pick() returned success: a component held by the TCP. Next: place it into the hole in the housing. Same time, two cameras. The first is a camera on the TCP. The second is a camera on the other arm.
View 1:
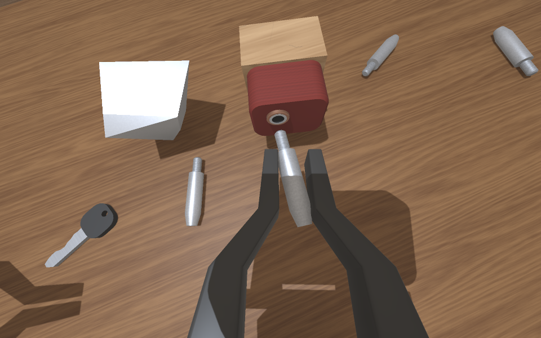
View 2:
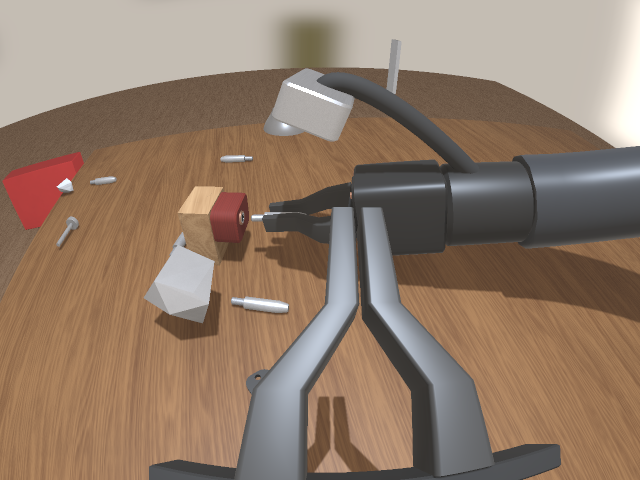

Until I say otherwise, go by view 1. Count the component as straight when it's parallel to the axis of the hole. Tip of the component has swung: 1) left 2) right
1
